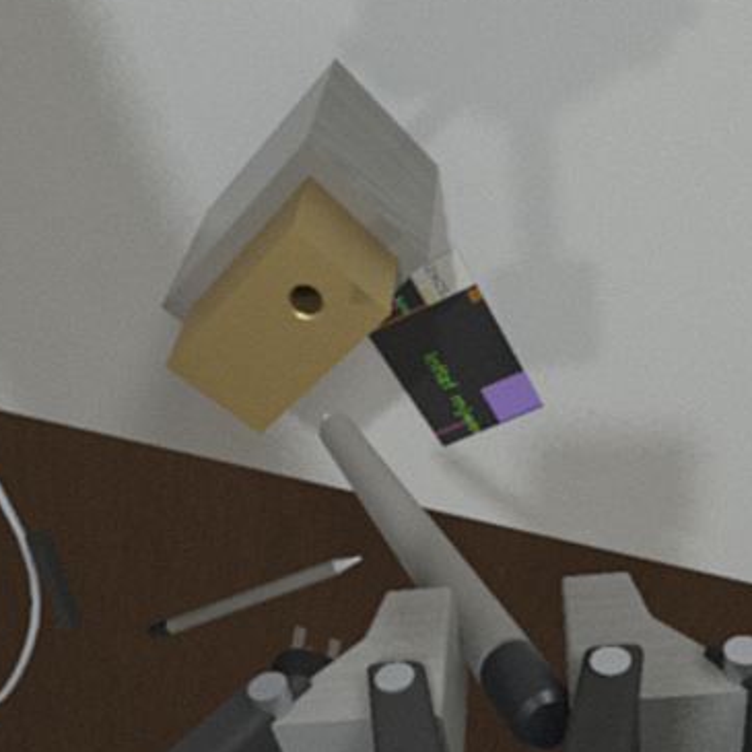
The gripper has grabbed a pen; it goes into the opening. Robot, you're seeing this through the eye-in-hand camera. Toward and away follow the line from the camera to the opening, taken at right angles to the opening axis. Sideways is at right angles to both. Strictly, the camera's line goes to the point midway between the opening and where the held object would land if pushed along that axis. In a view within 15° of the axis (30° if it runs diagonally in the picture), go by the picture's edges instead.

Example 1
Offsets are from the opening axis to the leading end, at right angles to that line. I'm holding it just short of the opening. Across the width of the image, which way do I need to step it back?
To the left.

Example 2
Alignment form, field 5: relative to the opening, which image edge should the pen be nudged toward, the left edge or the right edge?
Left edge

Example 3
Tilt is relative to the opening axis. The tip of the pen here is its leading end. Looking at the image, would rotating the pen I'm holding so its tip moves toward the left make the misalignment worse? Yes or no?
Yes

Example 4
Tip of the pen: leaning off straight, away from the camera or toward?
Away

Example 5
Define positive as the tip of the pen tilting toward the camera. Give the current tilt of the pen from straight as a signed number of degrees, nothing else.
-25.8

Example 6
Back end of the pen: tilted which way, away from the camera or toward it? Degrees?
Toward the camera, 25.8°

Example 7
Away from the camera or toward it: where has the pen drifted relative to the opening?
Toward it

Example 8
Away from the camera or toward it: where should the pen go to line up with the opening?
Away from it

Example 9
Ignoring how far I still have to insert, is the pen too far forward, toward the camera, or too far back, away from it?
It's too far forward.
